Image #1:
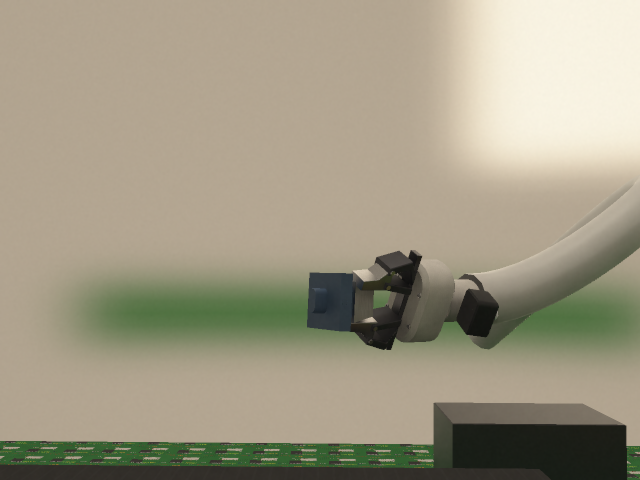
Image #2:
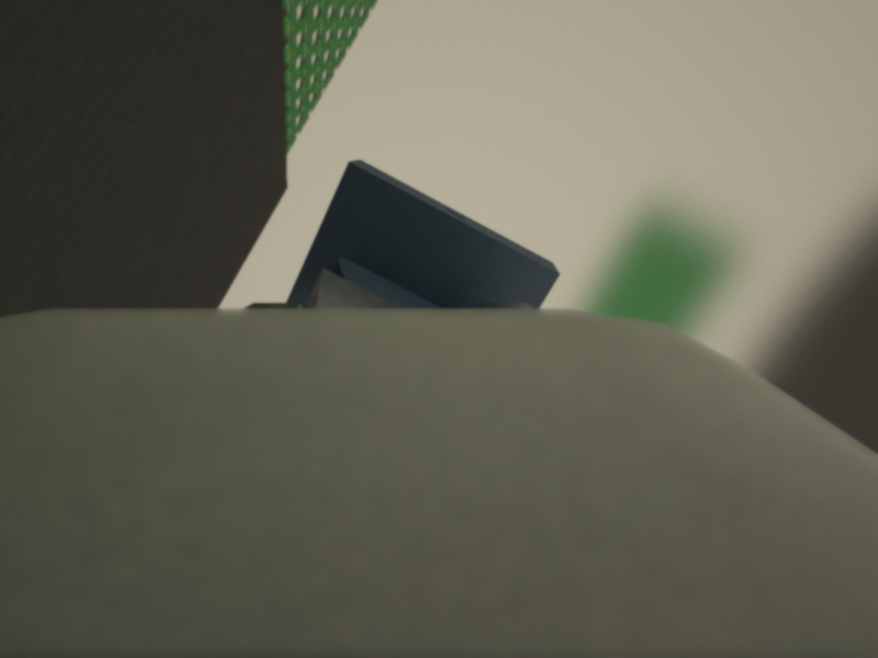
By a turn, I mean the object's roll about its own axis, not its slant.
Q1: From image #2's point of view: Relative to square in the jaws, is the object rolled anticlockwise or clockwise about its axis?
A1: Clockwise

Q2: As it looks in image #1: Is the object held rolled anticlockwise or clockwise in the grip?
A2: Anticlockwise

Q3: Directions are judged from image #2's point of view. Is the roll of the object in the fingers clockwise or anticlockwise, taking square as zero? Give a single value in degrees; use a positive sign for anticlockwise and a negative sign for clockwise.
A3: -27

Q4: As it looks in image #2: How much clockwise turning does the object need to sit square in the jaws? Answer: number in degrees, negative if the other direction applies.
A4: -27
